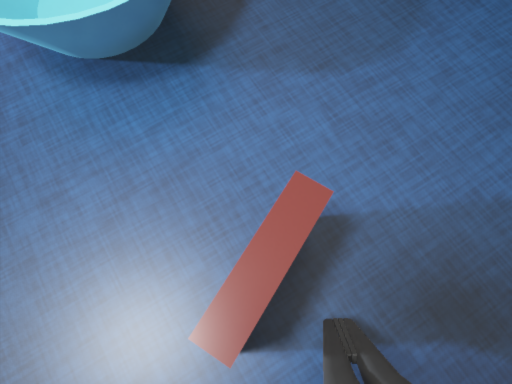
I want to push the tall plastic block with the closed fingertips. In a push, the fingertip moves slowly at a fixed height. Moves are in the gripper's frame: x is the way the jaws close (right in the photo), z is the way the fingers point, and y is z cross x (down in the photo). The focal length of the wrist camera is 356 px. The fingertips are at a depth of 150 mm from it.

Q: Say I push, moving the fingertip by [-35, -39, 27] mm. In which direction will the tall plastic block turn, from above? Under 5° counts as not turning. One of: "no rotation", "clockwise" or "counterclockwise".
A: counterclockwise

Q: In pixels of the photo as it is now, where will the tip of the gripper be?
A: [253, 215]

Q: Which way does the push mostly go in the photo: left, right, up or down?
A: up

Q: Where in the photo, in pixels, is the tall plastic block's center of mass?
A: [263, 273]

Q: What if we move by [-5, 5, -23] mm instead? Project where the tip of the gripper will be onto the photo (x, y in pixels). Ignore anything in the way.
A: [336, 372]
